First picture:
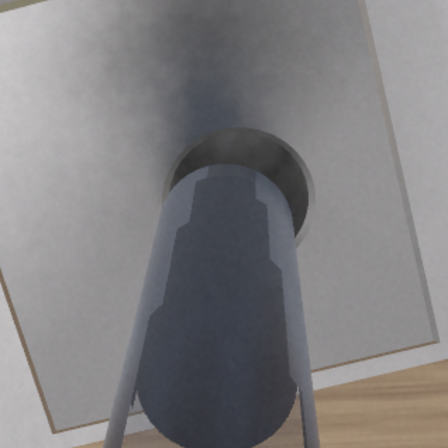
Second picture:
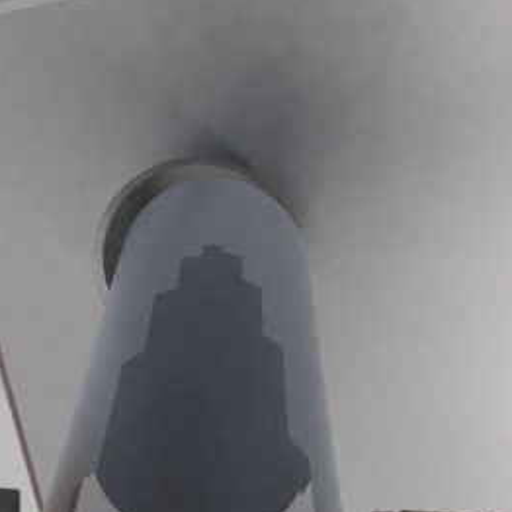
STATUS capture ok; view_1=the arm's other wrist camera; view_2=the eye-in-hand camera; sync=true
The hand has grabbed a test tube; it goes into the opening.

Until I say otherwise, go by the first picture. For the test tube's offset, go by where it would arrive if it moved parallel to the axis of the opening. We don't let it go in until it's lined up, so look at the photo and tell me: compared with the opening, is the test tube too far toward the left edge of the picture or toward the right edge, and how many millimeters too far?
Toward the left edge, 2.7 mm
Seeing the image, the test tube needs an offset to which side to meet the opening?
The right
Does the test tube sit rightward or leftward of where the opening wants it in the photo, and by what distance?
Leftward, 2.7 mm
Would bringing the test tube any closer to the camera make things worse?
No
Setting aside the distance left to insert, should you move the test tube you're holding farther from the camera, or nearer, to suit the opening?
Nearer
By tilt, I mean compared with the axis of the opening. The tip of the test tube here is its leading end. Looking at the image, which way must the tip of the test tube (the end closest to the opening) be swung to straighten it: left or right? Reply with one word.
left
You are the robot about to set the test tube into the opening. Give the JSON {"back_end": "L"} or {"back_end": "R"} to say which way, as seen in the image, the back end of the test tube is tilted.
{"back_end": "L"}
